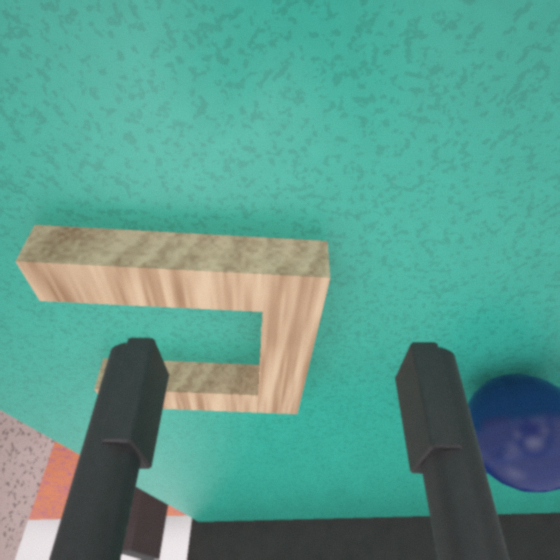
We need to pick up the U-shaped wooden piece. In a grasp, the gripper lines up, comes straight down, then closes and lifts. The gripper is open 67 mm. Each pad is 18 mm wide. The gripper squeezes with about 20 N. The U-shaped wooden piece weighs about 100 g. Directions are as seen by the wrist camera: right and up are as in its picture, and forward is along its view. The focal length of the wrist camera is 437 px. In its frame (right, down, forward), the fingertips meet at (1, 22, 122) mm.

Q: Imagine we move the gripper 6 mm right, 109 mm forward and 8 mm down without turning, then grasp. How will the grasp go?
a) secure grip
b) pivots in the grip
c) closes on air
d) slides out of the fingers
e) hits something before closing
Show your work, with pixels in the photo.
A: Open fingertips: (228, 335) and (355, 337)
Their height above the table: 8 mm
Way in: clear.
The fingers overlap it by 12 mm from their tips.
Width at the pads: 26 mm
Once gripped, the pads press on it head-on.
Weight: about 100 g
Center of mass: (218, 341), 37 mm horizontally from the middle of where it's gripped
The pads can hold that.
Answer: a

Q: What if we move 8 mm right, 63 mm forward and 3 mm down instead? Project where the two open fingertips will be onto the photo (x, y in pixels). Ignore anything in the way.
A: (221, 338) and (379, 341)

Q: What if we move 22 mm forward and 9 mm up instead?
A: (180, 317) and (383, 320)
